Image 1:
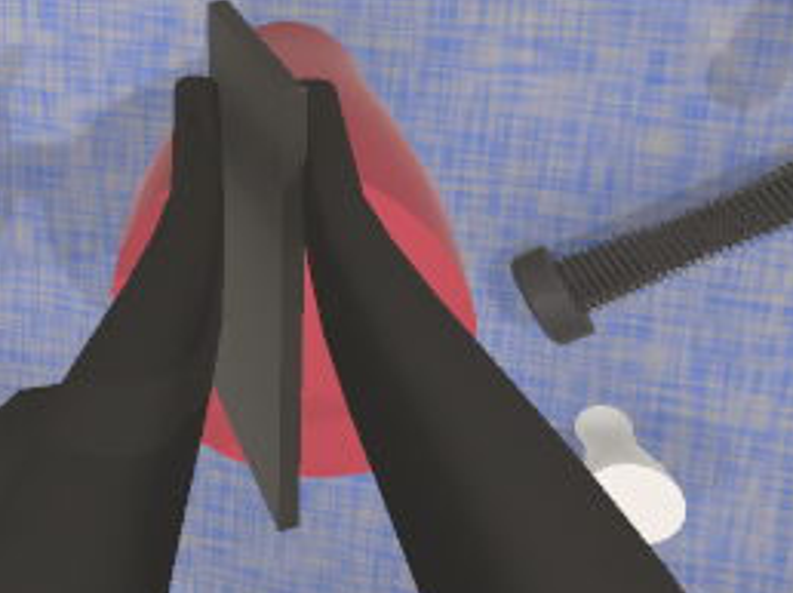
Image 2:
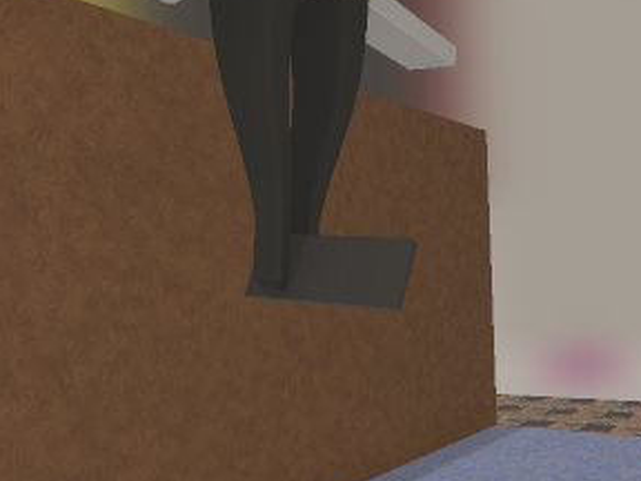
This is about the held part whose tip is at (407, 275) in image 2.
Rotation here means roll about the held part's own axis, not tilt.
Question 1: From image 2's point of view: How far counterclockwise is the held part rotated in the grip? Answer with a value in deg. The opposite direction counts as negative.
-20
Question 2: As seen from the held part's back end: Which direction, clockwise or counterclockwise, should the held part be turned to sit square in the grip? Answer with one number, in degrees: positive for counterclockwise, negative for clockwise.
-20
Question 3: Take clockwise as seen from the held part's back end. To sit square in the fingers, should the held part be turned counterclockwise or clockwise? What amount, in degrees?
Clockwise, 20°
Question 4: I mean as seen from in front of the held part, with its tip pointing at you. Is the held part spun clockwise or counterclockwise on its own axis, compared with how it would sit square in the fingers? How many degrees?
Clockwise, 20°
